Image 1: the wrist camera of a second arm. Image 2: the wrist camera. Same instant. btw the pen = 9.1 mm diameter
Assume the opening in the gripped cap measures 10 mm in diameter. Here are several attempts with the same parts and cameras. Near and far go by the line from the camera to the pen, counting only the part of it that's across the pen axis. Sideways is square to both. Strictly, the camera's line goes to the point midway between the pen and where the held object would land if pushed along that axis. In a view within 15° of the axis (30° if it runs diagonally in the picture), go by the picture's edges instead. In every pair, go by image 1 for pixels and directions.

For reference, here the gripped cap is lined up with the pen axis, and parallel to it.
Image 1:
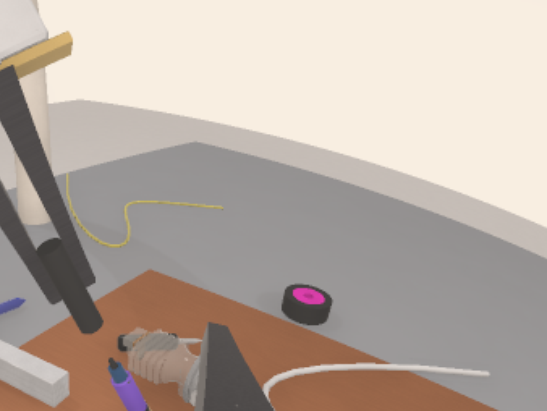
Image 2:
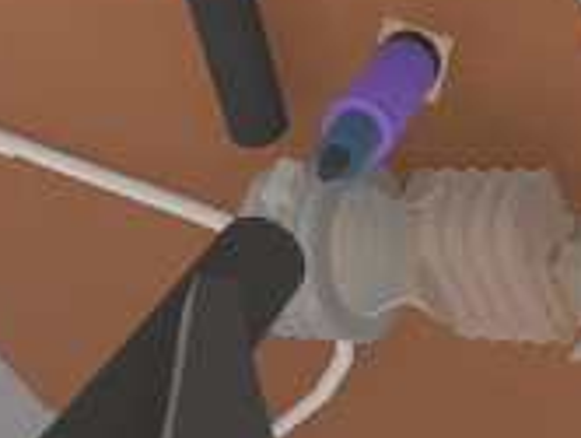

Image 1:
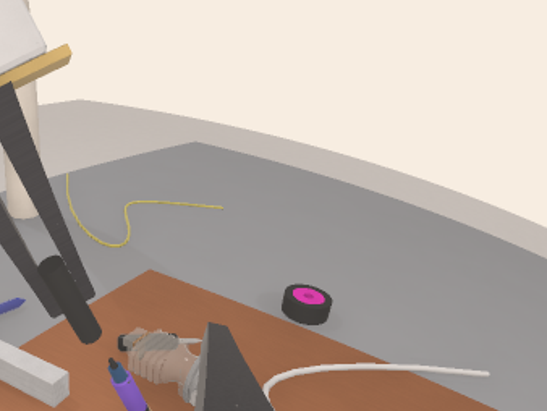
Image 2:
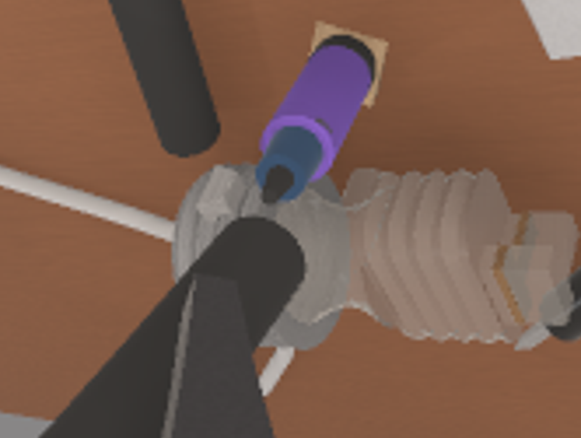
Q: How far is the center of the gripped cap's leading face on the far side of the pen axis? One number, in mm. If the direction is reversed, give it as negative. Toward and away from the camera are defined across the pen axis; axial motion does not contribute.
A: 3.8
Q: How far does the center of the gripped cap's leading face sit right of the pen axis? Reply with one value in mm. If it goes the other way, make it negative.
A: -2.8
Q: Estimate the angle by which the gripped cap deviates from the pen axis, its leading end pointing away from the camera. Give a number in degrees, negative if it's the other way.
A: 5
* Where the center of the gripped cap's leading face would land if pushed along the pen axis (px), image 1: (103, 358)

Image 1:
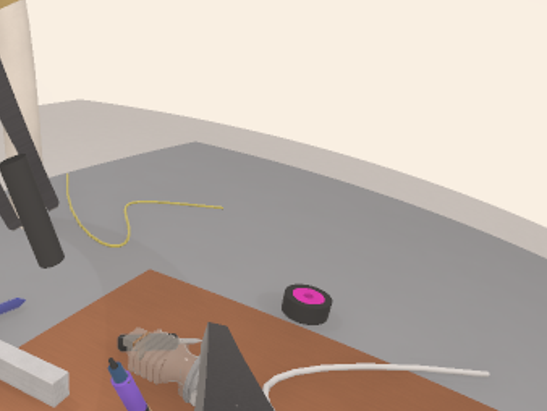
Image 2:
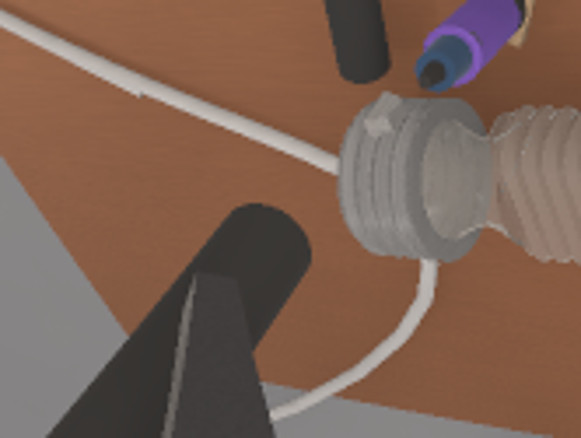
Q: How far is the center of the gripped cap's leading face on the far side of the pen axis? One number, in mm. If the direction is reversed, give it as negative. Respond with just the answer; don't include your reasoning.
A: 2.3
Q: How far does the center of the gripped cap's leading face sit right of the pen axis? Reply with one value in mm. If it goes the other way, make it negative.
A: -1.9
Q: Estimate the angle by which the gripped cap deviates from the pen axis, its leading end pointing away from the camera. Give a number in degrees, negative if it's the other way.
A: -5
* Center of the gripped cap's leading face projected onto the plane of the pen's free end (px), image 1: (106, 358)
